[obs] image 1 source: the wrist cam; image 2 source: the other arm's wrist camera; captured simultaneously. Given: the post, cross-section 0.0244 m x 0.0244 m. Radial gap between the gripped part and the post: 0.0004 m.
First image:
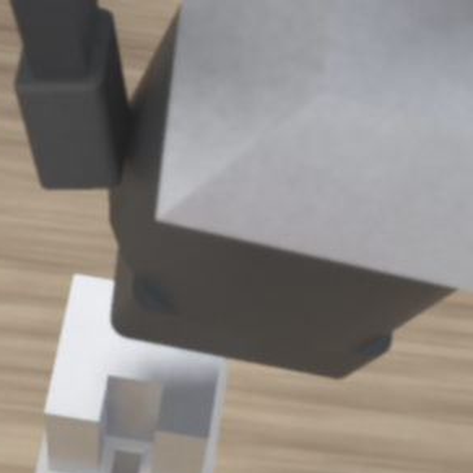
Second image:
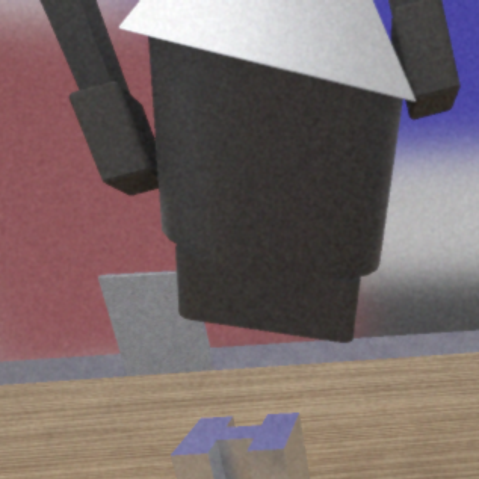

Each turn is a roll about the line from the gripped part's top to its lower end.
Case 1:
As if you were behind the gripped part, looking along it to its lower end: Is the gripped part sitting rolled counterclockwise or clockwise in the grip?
clockwise

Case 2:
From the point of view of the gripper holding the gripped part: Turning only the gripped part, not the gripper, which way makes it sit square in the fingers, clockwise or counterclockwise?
counterclockwise
